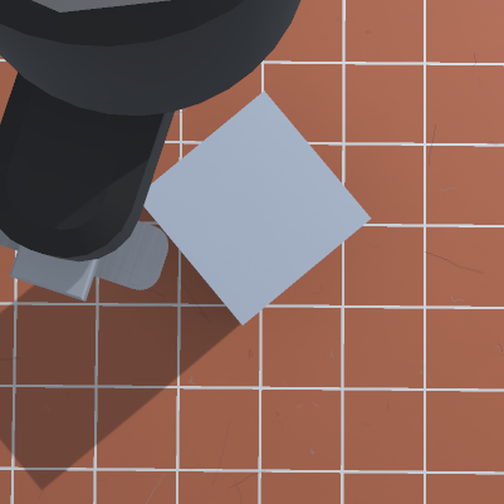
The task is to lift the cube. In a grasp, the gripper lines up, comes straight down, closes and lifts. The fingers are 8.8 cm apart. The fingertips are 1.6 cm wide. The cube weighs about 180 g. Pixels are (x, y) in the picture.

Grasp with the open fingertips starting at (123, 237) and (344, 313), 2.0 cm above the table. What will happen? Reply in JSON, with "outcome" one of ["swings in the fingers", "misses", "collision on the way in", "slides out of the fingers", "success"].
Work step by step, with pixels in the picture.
Way in: clear.
The fingers overlap it by 3.8 cm from their tips.
They meet a corner or a slope.
That's too steep for friction to hold.
Answer: {"outcome": "slides out of the fingers"}
